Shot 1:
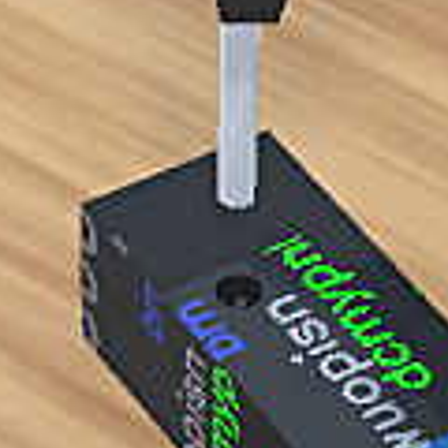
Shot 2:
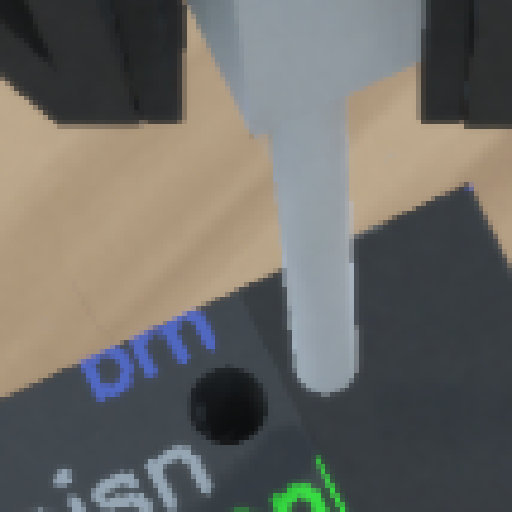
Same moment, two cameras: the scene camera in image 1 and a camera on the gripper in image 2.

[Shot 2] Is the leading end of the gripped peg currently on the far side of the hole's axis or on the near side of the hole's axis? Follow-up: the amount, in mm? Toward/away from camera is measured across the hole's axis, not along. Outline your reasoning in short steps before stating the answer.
Shot 2: bottom at (325, 363), hole at (228, 406)
Shot 1: bottom at (236, 195), hole at (239, 291)
Let g be the gap along the axis, d the offset away from shot 2's camera, and s the offset to the right in shot 2
s ≈ 7.4 mm
In shot 2 it looks 1.5 mm out along the axis: 0.37 g + 0.93 d - 0.06 s = 1.5
In shot 1 it looks 11.4 mm out along the axis: 0.73 g - 0.18 d + 0.66 s = 11.4
Solving: g = 8.6 mm, d = -1.3 mm
Answer: near side, 1.3 mm

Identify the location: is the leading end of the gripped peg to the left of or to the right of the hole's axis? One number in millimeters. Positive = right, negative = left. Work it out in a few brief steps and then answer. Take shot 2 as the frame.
Bottom at (325, 363), hole at (228, 406)
Gap along the axis ≈ 8.6 mm
Pushed straight in, it lands at (328, 410)
Its miss has a component of 99.3 px right
Scale that way ≈ 13.44 px/mm
Offset = 99.3 / 13.44 = 7.4 mm
Answer: 7.4
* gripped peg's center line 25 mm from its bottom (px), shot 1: (239, 34)
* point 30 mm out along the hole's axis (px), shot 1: (243, 100)
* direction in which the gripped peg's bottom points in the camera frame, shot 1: [-0.04, 0.71, 0.71]
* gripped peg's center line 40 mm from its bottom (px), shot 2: (301, 42)
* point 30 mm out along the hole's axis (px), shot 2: (190, 212)
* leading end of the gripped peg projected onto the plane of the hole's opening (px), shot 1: (235, 248)

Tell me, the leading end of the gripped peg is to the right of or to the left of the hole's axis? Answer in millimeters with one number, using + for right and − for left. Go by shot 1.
-0.6
